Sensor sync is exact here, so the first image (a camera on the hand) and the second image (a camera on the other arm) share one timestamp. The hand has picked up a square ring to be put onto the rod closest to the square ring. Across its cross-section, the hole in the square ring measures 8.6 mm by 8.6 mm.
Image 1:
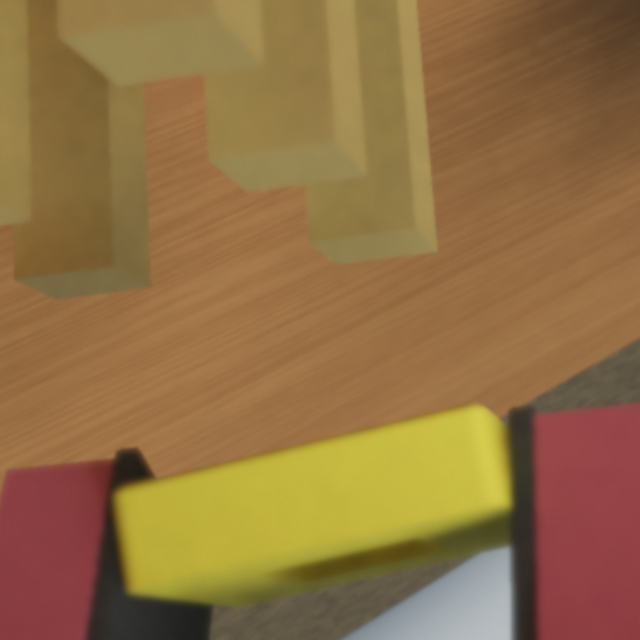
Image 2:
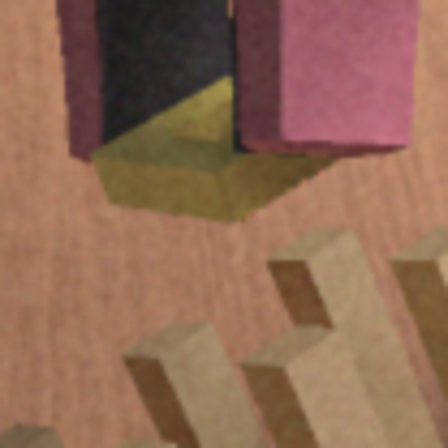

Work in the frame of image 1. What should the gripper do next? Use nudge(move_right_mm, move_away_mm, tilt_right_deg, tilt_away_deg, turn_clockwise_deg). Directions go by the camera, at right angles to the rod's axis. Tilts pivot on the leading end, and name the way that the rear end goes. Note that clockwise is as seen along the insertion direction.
nudge(-1.7, 2.6, -7, 3, 0)
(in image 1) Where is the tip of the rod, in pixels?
(289,168)
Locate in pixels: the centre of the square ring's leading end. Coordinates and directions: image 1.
(339,467)
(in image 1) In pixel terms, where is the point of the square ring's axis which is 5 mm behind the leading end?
(356,559)
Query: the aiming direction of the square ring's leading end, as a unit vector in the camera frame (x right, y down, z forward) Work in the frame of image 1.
[-0.19, -0.93, 0.31]
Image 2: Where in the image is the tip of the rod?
(288,345)
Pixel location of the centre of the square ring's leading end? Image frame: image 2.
(245,169)
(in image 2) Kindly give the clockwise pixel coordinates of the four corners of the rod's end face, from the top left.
(238,363), (292,326), (339,328), (284,366)
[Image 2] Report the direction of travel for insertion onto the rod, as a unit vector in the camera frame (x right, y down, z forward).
[0.36, 0.83, 0.42]
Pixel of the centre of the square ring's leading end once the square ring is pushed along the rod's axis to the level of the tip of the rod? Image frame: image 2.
(317,336)
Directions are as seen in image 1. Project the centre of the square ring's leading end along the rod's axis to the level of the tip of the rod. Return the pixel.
(318,153)
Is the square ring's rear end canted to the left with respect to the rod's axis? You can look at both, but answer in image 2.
no
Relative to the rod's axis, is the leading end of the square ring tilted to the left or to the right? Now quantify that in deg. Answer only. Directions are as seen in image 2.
4.7 degrees left
